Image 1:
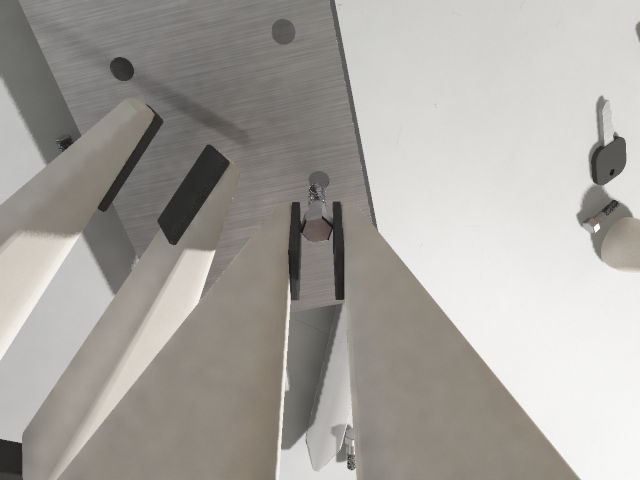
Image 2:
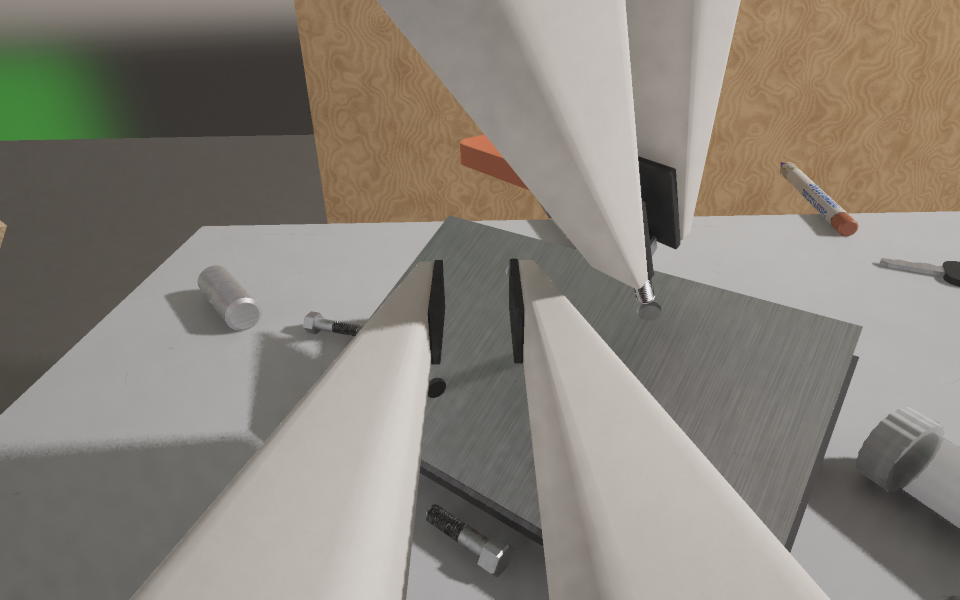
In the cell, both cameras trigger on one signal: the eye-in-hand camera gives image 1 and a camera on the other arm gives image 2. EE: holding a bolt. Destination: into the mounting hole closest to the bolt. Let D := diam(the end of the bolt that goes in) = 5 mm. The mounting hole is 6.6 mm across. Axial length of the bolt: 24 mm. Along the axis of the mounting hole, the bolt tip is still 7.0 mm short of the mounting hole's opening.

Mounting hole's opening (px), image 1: (318, 180)
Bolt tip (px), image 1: (317, 190)
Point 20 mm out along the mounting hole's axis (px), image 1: (319, 211)
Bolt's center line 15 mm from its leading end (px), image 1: (317, 214)
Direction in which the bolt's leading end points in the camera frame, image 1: [0.00, -0.52, 0.85]
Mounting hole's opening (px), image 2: (649, 310)
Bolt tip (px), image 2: (645, 297)
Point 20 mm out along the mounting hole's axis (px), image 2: (642, 265)
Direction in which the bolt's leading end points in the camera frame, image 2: [0.30, 0.58, 0.76]
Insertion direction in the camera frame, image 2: [0.30, 0.58, 0.76]
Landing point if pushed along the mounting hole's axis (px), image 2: (647, 311)
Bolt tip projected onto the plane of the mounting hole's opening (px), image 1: (317, 180)
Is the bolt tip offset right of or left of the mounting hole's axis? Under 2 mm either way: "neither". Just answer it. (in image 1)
neither
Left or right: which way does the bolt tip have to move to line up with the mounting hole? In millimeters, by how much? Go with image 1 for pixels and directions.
0.6 mm right
